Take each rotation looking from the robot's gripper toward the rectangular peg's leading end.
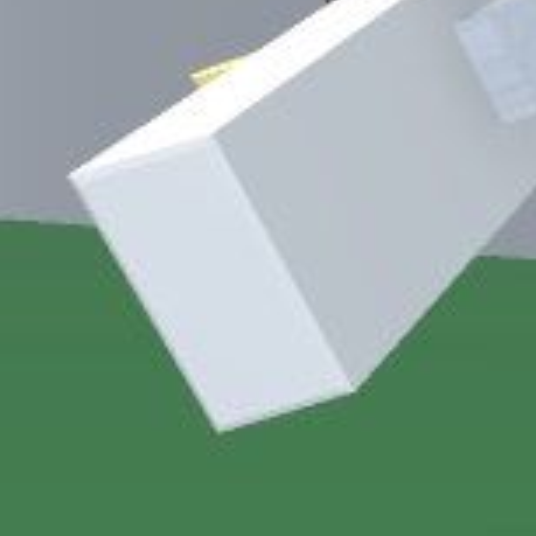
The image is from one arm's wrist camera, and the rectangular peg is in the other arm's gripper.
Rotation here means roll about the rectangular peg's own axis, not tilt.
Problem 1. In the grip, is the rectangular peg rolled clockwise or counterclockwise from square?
Counterclockwise
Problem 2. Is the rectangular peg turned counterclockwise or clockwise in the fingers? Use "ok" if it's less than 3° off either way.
ok
